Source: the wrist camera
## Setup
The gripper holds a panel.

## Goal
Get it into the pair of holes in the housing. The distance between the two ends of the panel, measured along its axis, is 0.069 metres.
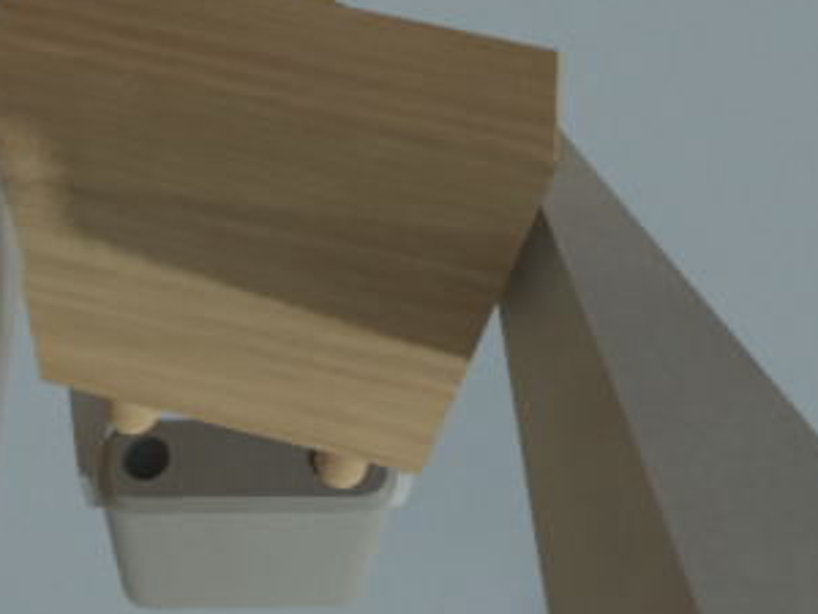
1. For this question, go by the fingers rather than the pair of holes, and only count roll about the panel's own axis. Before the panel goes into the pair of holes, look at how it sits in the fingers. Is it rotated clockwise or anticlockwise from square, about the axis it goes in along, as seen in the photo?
It's rotated clockwise from square.
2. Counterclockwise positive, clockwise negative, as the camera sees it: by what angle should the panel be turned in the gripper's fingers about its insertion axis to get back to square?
14°
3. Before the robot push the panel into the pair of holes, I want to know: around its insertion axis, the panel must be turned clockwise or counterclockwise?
Counterclockwise
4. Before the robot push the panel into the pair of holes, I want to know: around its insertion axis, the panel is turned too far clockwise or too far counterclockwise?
Too far clockwise
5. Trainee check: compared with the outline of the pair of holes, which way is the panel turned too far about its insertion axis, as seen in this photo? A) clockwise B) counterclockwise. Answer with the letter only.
A
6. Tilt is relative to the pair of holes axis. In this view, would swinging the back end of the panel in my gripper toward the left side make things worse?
No
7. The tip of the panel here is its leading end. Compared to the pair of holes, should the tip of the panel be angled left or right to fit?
Right.
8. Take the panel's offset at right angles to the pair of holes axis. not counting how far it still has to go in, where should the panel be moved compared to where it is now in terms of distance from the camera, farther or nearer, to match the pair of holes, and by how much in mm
farther, 7.2 mm
